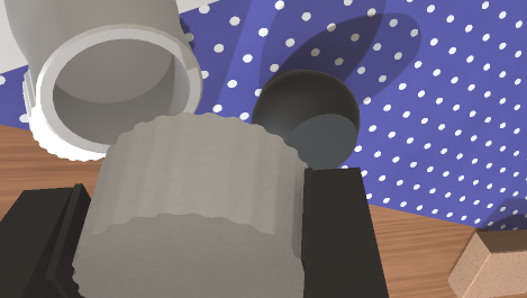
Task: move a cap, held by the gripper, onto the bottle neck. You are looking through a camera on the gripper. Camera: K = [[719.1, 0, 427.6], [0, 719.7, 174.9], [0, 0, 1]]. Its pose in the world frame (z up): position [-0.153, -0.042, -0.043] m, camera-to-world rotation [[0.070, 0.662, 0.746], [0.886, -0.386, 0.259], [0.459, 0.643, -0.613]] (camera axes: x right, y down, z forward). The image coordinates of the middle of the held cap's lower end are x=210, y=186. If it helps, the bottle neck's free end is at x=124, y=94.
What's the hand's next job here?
Swing the cap's tail end 22° to the right, pivoting on its leading end. Move the cap 7 mm to the left and 4 mm nearer to the camera. Then slide it straight on.
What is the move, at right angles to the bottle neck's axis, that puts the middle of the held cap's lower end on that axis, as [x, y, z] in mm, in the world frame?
[-4.1, -6.3, 0.0]
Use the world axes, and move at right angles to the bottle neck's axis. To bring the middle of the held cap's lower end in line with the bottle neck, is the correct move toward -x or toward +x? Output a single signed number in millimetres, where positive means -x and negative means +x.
4
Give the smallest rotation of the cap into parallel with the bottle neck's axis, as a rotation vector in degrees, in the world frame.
[-22, 0, 0]
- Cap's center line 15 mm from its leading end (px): x=196, y=275
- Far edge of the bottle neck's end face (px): x=146, y=148
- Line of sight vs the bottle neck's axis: 36°
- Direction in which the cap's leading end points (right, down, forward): [-0.09, -0.74, 0.67]
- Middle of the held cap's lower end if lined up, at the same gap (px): x=156, y=185
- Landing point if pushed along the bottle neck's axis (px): x=174, y=99
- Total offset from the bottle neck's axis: 8 mm
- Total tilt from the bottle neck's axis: 22°
